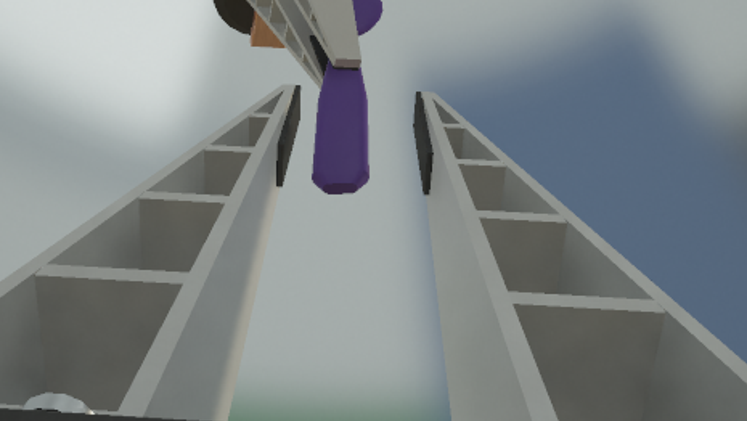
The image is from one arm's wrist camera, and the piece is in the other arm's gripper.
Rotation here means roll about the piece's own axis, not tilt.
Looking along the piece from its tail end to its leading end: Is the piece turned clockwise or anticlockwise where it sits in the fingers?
Clockwise
